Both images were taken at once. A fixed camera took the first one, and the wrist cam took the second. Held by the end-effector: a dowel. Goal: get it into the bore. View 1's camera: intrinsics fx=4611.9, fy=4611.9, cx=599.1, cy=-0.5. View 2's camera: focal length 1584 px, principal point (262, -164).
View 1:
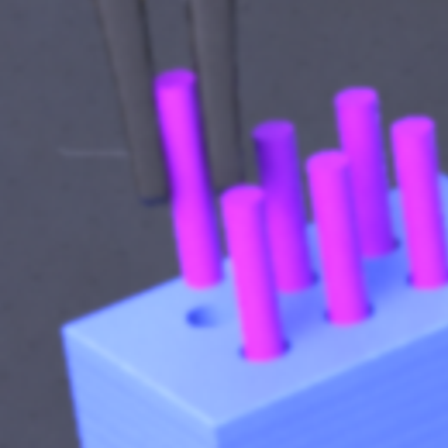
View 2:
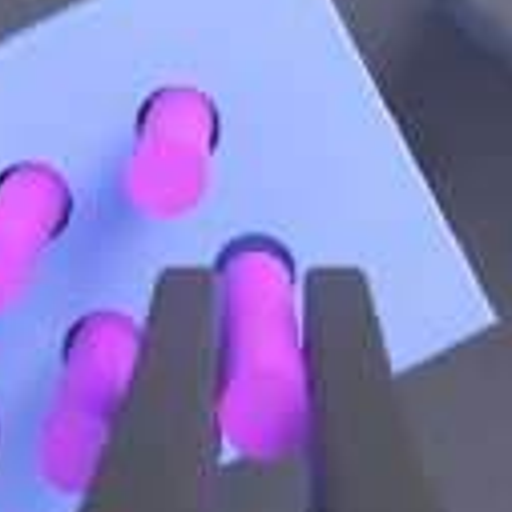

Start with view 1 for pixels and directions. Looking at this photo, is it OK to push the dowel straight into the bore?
No. Shift the dowel 0.5 mm away from the camera. Then push it straight in.
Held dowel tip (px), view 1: (205, 279)
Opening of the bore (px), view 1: (210, 315)
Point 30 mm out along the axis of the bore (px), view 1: (177, 97)
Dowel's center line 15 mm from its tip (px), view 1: (188, 170)
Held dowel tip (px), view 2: (255, 286)
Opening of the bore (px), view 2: (254, 275)
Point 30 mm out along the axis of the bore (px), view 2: (262, 407)
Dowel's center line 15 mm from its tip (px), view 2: (260, 347)
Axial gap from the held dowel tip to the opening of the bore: 5.3 mm
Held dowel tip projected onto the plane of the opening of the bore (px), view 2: (254, 268)
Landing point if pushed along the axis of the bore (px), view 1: (211, 317)
